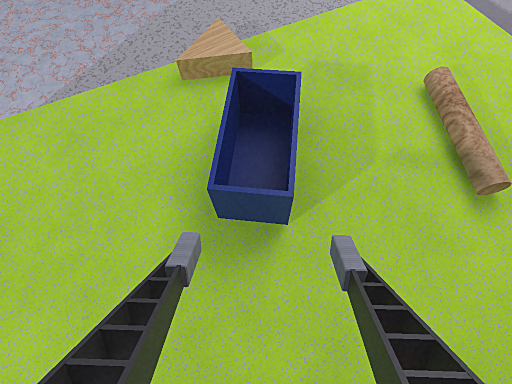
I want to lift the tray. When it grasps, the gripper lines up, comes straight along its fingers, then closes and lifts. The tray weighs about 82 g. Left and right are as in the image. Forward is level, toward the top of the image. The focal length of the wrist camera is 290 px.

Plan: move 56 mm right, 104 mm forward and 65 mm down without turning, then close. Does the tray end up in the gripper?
No.
